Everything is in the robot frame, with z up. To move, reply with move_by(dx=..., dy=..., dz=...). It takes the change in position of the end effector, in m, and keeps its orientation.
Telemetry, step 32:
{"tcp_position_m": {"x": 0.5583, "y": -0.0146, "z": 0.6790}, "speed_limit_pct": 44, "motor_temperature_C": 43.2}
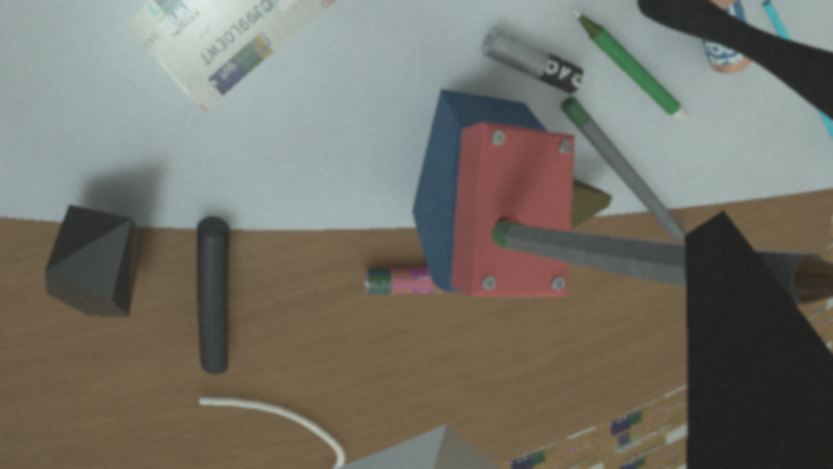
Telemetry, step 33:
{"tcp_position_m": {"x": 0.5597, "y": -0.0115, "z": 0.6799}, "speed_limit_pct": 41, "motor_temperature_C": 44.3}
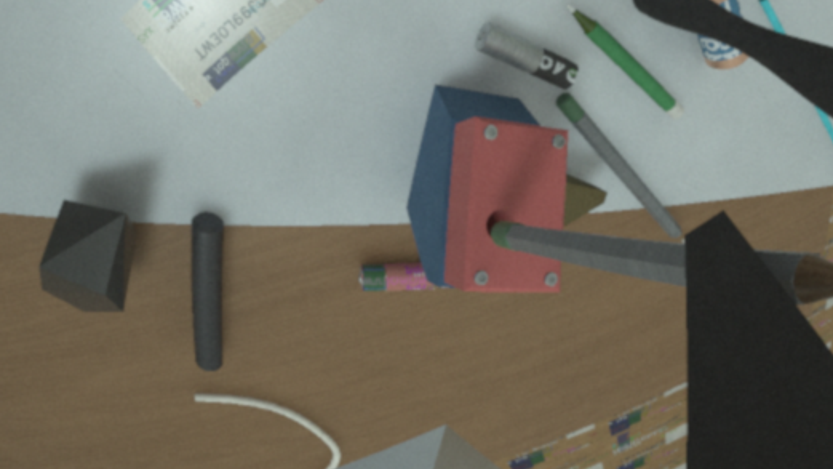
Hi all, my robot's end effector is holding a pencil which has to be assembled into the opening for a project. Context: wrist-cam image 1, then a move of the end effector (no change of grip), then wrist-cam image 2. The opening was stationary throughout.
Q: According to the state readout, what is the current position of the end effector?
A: {"x": 0.5597, "y": -0.0115, "z": 0.6799}
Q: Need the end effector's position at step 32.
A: {"x": 0.5583, "y": -0.0146, "z": 0.6790}
